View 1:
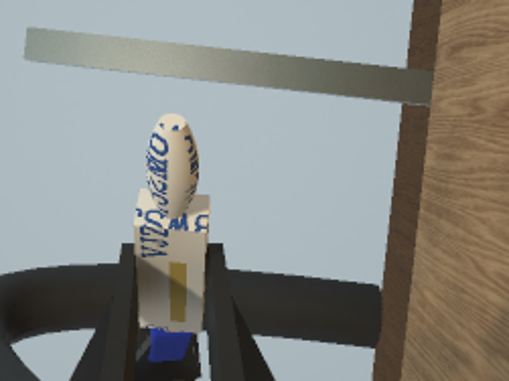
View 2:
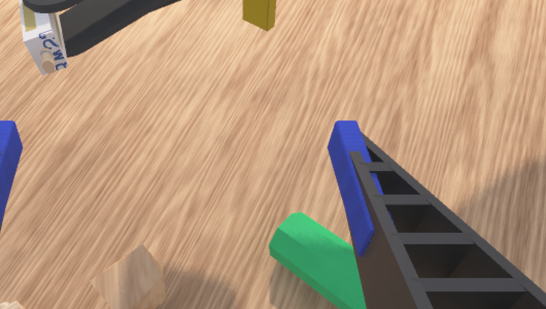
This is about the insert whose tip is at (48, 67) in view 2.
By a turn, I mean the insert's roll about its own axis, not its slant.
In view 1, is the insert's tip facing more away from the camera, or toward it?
Away
